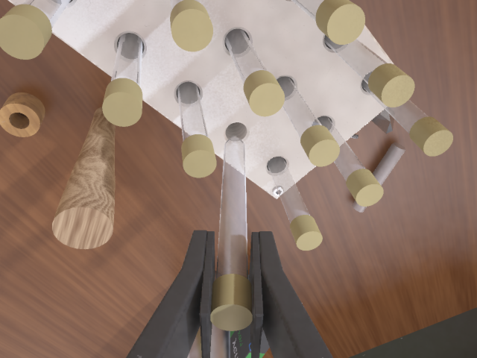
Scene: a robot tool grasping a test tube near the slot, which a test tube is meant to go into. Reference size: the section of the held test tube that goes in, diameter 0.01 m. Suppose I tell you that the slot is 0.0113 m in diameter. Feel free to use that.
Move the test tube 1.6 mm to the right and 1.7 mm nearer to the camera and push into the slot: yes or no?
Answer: No. That move goes the wrong way. Tilt the test tube's back end 9 degrees to the right and 5 degrees further from the camera, pivoting on its tip. Shift the test tube 1.6 mm to the right and 1.7 mm further from the camera. Then guide it straight in.
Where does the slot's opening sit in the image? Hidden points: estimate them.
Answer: (236, 133)
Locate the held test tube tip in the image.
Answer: (234, 138)
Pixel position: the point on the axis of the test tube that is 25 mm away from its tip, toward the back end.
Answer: (234, 165)
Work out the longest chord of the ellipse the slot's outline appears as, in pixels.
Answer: 22
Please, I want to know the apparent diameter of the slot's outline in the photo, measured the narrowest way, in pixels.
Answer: 19
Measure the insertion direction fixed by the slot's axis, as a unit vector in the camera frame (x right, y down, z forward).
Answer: [-0.17, -0.60, 0.79]
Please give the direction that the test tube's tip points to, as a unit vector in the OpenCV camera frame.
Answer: [0.00, -0.57, 0.82]
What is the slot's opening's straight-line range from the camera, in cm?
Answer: 20.6 cm
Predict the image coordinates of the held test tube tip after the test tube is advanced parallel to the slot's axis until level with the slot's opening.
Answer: (232, 131)
